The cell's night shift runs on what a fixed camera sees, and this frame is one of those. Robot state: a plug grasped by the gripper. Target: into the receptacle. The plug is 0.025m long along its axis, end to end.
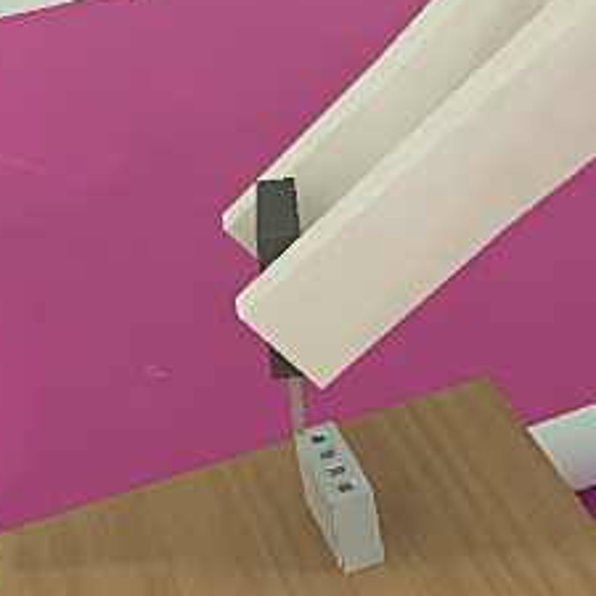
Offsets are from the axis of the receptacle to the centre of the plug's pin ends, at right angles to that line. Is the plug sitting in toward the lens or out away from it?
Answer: out
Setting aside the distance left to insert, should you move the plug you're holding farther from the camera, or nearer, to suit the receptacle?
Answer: Nearer
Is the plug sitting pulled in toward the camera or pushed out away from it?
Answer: Pushed out away from the camera, 3.9 mm.
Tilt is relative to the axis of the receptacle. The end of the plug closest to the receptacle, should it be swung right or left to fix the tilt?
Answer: It should be swung right.
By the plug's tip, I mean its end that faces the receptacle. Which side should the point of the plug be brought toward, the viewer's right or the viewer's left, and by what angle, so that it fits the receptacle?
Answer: The viewer's right, 4°
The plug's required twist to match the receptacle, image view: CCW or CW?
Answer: CCW
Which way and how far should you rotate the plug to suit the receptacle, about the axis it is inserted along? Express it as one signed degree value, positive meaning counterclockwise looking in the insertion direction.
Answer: +14°
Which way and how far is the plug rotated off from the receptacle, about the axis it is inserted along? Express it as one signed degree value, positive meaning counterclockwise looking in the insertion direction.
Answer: -14°
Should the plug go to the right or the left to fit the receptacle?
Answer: It should go to the right.
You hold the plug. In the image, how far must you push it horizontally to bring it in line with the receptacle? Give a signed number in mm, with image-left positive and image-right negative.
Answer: -2.6 mm
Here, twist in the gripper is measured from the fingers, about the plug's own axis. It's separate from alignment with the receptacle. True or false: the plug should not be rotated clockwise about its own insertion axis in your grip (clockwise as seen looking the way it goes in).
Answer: True
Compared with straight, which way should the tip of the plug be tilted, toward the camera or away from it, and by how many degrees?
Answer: Away from the camera, 3°
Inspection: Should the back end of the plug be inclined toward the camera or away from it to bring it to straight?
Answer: The back end should be inclined 3° toward the camera.
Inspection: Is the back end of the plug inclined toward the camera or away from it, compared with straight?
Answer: The back end is inclined 3° away from the camera.
